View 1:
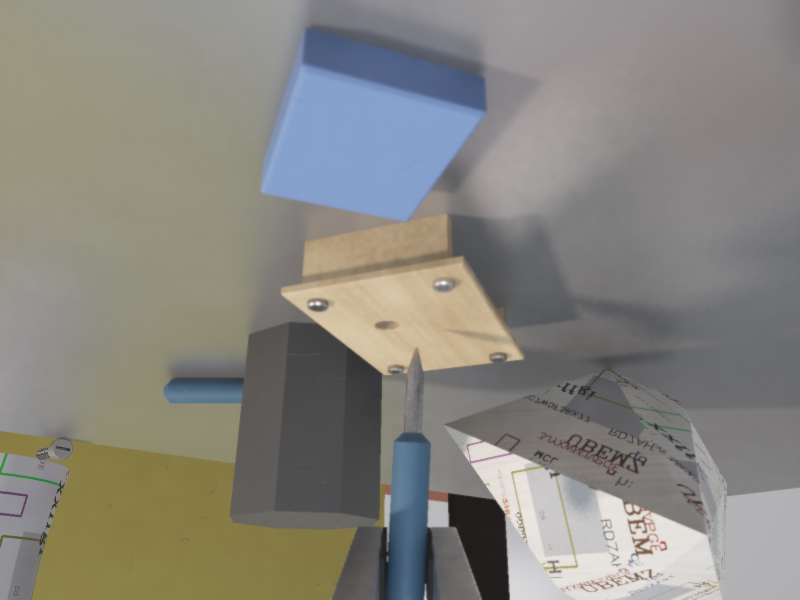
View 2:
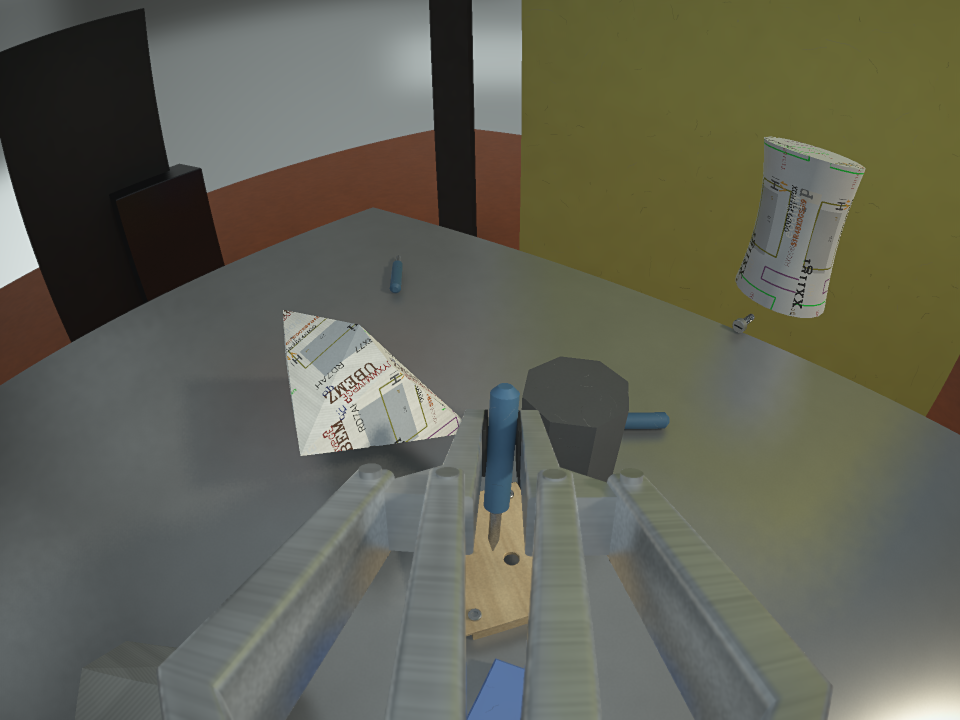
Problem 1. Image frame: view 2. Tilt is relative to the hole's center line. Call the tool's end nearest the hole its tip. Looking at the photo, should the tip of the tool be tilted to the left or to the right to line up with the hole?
To the right.
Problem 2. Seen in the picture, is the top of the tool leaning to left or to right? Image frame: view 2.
right
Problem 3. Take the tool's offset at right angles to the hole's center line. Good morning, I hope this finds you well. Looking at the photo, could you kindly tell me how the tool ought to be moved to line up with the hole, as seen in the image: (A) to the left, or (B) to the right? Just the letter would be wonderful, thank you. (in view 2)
B
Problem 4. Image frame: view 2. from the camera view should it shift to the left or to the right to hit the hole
to the right
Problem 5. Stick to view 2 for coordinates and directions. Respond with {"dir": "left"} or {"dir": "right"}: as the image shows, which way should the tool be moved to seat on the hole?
{"dir": "right"}
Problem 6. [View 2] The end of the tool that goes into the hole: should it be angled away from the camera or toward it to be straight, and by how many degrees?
Away from the camera, 13°
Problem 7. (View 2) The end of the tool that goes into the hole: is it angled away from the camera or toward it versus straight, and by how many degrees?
Toward the camera, 13°
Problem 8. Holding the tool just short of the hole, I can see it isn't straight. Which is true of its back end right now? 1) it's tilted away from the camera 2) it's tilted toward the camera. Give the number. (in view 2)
1
